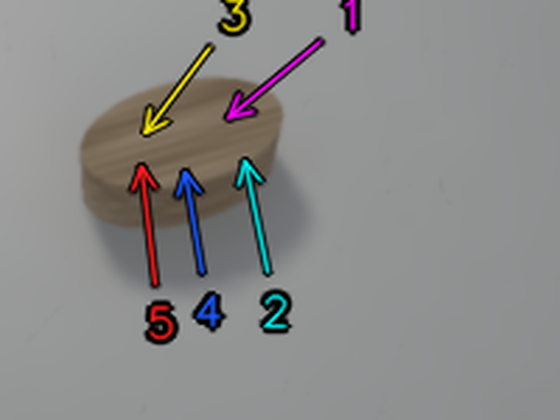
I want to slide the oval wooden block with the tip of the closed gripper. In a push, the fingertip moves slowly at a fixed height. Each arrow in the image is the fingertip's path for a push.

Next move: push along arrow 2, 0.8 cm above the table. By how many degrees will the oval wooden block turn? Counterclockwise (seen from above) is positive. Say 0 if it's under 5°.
28
